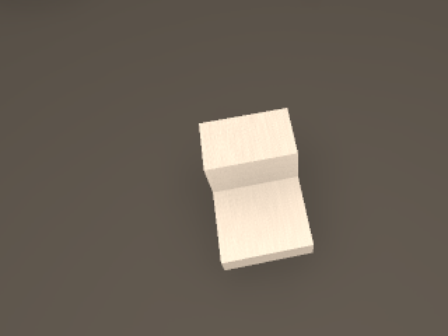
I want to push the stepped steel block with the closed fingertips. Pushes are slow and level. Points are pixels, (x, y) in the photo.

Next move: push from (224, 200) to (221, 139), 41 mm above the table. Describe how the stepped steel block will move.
It slides, and turns clockwise by about 35° (seen from above).
